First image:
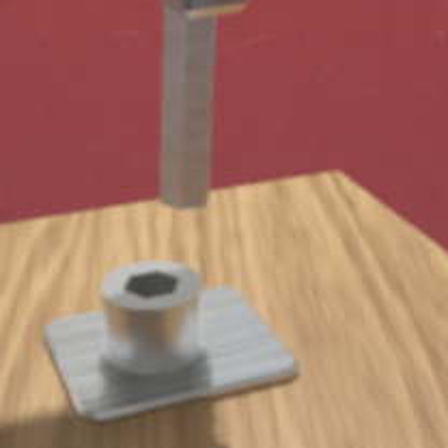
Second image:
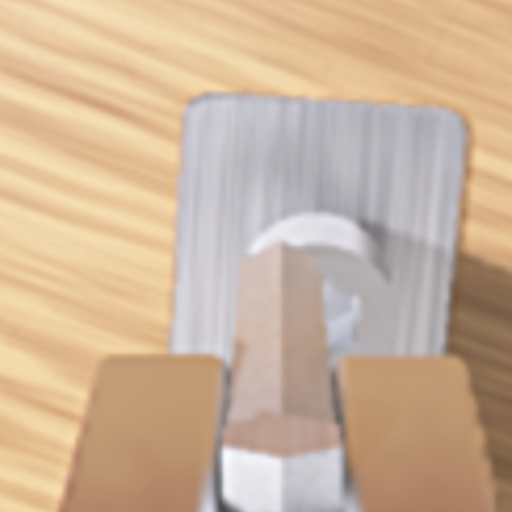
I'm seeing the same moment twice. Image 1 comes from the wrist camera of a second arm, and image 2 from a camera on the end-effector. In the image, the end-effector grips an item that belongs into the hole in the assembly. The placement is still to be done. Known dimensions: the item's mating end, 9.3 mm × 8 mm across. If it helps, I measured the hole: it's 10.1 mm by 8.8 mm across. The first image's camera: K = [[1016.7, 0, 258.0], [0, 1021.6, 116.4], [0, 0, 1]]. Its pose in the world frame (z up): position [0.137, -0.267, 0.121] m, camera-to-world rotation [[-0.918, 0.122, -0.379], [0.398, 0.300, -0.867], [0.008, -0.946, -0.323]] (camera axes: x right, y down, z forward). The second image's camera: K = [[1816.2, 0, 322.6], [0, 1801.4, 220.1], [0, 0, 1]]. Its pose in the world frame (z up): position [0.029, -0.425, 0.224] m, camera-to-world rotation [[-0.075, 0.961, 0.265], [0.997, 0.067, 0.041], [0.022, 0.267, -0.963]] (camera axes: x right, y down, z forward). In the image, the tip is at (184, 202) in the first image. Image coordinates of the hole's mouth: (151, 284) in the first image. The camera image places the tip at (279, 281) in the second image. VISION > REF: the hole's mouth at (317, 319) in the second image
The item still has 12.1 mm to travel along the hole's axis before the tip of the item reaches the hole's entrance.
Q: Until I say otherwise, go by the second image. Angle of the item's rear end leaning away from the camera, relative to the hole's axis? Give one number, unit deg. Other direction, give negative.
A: -2.7
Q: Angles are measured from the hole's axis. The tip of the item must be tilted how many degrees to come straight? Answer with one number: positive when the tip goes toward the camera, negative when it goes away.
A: +2.7°
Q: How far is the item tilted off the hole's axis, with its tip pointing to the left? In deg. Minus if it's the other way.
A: +0.2
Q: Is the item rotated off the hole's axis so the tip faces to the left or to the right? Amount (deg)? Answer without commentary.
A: left, 0.2 degrees
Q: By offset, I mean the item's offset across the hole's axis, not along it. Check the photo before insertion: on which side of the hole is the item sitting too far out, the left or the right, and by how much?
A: The left, 3.8 mm
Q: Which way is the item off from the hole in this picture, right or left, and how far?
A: Left, 3.8 mm
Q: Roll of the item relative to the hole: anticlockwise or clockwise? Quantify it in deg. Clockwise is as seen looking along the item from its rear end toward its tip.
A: anticlockwise, 3.6 degrees
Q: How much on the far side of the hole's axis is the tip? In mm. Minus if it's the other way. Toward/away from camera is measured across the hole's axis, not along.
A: -8.2
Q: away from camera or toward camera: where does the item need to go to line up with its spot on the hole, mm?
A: away from camera, 8.2 mm
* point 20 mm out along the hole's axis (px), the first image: (148, 175)
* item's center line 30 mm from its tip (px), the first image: (189, 33)
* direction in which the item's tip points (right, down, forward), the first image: [-0.05, 0.95, 0.30]
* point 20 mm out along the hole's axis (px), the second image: (321, 384)
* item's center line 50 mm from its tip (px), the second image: (281, 452)
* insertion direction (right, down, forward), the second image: [-0.02, -0.27, 0.96]
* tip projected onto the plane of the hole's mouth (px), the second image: (280, 248)
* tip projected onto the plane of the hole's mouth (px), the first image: (185, 264)
